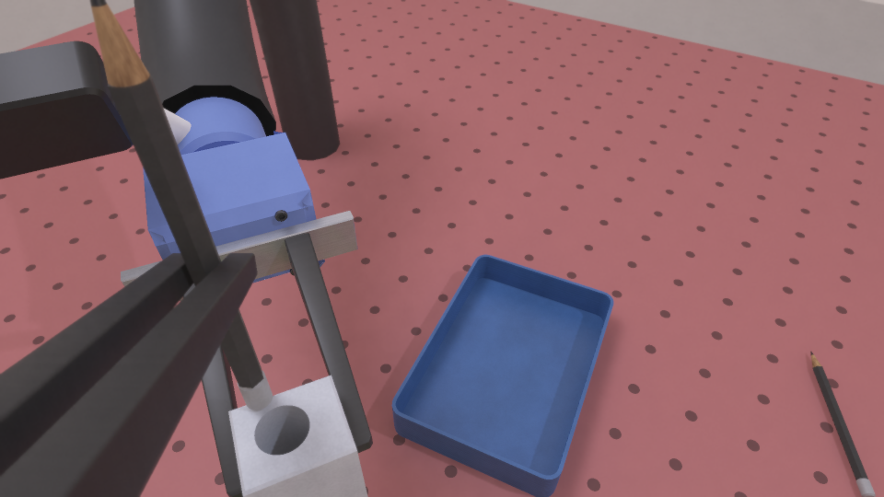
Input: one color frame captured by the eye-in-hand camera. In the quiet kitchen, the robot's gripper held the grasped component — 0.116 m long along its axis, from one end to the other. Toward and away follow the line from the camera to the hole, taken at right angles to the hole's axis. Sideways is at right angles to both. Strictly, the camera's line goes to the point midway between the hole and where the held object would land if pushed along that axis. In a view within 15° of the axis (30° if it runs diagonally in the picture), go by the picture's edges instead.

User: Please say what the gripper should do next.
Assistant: Move the grasped component 12 mm towards the camera. Then guide it straight in.
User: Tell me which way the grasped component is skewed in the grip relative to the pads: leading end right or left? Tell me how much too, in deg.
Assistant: left, 0.2°
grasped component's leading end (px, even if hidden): [259, 400]
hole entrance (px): [282, 429]
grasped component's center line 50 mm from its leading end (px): [211, 281]
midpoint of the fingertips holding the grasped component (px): [217, 261]
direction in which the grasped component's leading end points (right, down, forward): [0.00, 0.74, 0.67]
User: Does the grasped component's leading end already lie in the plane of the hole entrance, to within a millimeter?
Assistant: yes
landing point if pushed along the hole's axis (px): [260, 400]
